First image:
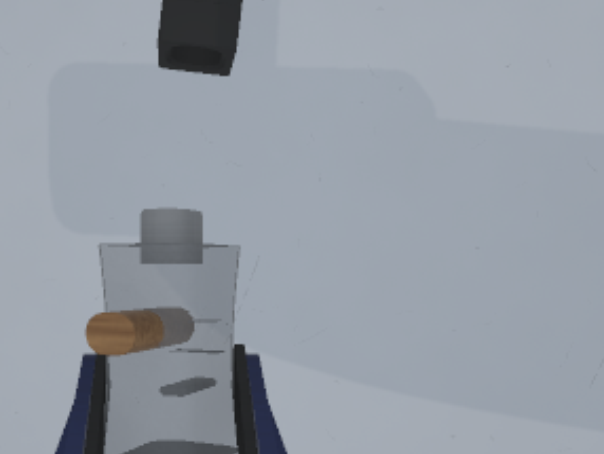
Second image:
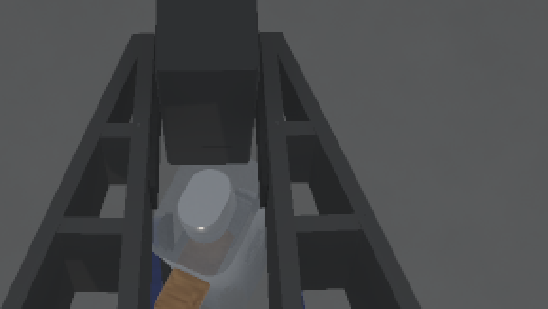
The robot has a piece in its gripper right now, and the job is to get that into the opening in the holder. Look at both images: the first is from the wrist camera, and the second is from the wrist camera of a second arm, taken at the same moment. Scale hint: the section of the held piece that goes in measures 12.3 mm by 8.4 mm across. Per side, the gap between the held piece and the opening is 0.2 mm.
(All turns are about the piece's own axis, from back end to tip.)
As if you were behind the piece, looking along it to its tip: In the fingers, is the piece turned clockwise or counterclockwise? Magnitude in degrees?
counterclockwise, 27°
